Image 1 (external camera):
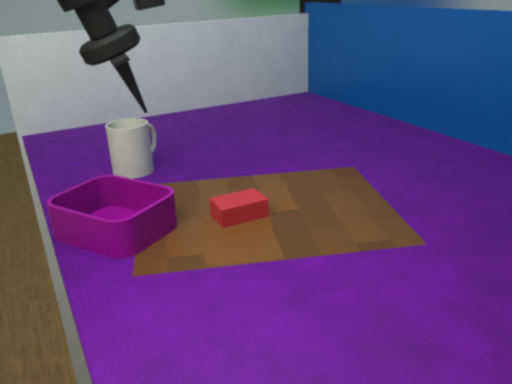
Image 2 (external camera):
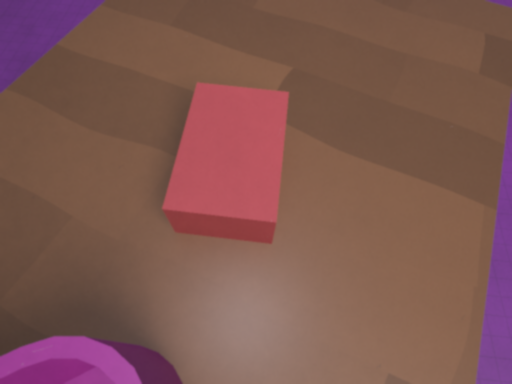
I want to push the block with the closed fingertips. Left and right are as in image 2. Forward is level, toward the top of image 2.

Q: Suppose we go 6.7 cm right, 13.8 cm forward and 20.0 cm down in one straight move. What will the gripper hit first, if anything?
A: The block
